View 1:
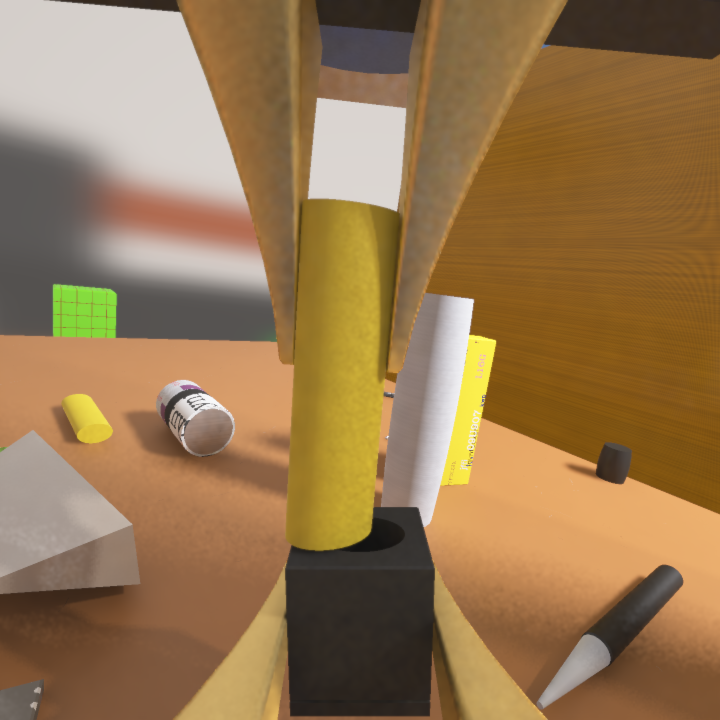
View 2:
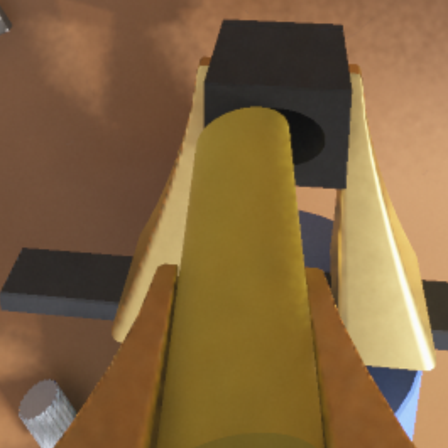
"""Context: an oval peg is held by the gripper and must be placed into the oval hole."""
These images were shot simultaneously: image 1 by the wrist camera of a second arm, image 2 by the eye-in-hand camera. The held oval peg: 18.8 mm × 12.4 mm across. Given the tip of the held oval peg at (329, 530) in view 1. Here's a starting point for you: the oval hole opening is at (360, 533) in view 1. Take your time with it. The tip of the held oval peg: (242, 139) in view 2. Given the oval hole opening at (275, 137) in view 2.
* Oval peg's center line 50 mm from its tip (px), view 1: (346, 289)
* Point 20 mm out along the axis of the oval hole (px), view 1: (360, 443)
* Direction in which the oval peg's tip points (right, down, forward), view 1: [-0.08, 0.98, 0.17]
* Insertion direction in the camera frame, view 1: [0.00, 0.99, 0.17]
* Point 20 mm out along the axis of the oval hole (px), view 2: (270, 202)
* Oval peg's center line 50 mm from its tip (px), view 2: (239, 360)
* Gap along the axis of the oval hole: 1 mm
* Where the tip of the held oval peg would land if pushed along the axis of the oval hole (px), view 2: (242, 136)
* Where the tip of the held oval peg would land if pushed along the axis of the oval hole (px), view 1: (329, 533)

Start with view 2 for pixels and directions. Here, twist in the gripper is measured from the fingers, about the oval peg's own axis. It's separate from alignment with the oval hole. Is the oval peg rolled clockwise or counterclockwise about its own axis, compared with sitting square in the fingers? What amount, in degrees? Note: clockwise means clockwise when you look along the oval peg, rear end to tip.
Counterclockwise, 25°

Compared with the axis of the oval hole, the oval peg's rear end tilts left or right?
Right

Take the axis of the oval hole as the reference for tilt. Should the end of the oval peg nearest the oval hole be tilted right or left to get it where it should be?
right

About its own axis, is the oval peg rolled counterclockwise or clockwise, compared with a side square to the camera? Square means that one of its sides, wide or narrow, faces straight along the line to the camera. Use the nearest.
Counterclockwise

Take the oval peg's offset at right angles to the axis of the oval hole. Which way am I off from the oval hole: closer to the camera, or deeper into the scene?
Deeper into the scene.

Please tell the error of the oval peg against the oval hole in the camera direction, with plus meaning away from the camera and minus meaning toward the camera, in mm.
+1 mm

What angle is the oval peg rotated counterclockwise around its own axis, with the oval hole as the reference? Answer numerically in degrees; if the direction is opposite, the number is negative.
25

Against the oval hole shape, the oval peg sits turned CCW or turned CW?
CCW
